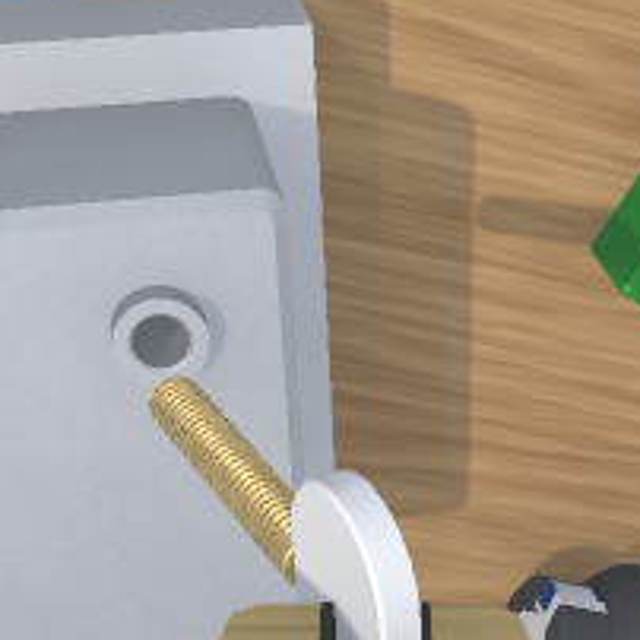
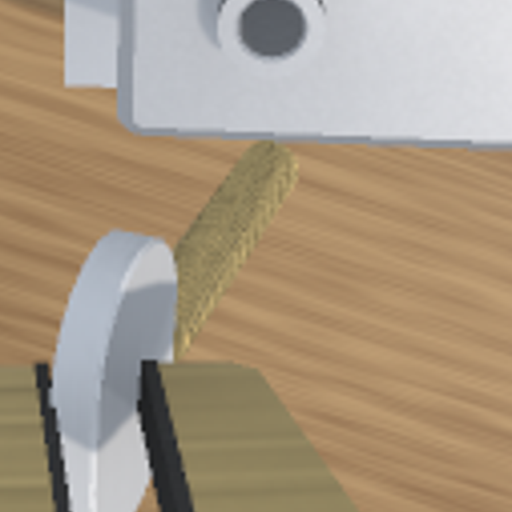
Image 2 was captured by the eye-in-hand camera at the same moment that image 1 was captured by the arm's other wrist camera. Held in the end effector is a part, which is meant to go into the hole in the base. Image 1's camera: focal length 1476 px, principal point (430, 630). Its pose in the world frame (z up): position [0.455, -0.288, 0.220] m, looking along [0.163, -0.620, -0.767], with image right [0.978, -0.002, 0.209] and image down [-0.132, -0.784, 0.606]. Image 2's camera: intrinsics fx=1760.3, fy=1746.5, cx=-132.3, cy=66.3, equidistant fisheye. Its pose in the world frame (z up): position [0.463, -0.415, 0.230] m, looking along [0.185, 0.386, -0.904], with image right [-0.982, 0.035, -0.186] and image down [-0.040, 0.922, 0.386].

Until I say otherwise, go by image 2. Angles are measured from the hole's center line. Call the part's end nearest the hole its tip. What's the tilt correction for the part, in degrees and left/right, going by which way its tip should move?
17° left

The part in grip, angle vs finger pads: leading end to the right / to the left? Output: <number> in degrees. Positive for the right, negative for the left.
28

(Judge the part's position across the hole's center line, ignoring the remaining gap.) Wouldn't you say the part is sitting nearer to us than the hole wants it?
No

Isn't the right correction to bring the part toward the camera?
Yes

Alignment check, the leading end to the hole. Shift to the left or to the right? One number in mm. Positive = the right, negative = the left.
1
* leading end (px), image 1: (174, 400)
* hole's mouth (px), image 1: (161, 343)
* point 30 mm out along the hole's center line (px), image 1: (185, 505)
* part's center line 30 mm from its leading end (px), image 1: (323, 573)
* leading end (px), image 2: (270, 166)
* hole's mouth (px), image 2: (271, 28)
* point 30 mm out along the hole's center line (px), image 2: (280, 176)
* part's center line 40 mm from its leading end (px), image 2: (86, 428)
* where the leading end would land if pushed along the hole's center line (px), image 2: (266, 72)
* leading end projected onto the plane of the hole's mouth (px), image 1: (159, 303)
